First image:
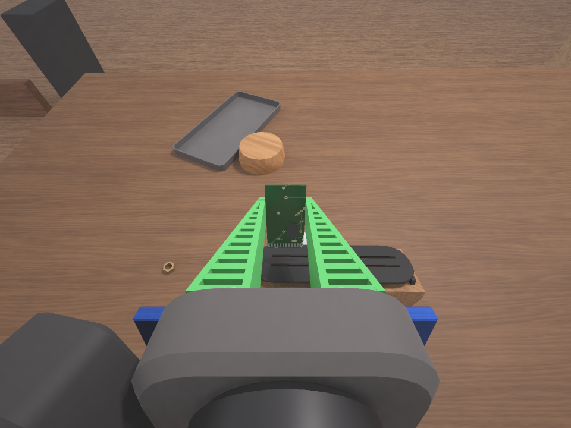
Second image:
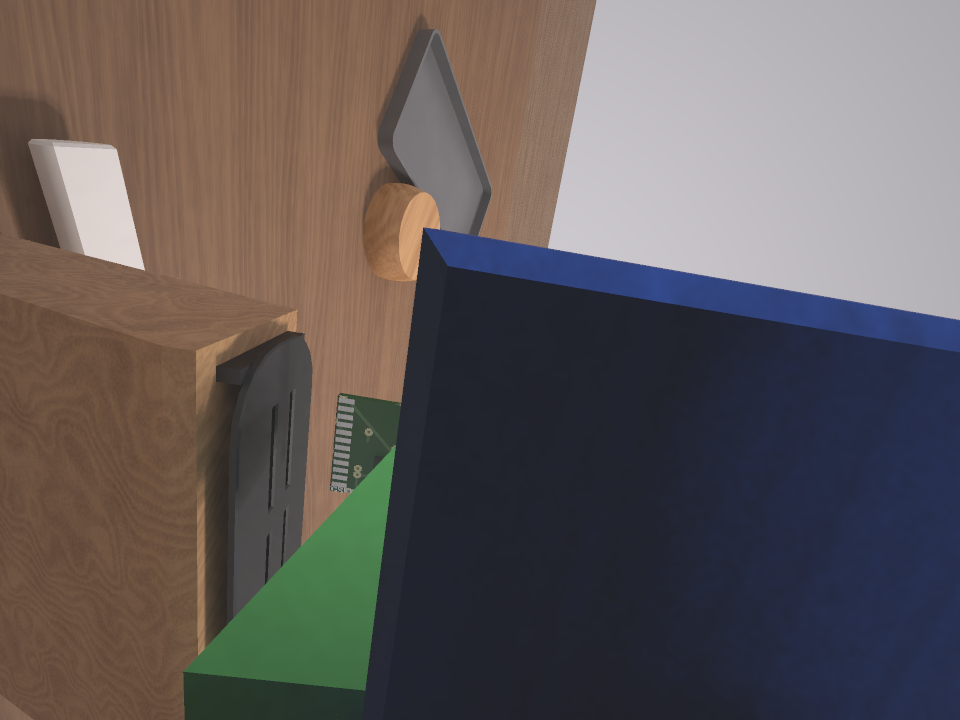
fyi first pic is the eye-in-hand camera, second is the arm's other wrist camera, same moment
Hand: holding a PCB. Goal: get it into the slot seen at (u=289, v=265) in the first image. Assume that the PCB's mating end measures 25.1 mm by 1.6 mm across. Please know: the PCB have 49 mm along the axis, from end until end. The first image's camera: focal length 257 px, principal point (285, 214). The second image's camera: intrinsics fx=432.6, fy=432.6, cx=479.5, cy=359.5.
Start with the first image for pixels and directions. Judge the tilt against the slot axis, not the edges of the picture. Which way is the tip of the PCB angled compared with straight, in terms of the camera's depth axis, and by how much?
Away from the camera, 2°
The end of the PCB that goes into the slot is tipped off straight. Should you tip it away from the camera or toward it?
toward
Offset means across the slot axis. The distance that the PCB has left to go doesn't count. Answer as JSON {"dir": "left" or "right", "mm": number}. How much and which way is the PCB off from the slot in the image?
{"dir": "left", "mm": 3.2}
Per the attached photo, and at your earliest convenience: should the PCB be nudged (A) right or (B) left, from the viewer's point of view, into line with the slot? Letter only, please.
A
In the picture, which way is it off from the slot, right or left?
left
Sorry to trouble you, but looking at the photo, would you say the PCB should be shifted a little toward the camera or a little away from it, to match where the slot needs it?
toward
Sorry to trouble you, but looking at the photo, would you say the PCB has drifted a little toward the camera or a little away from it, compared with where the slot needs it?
away
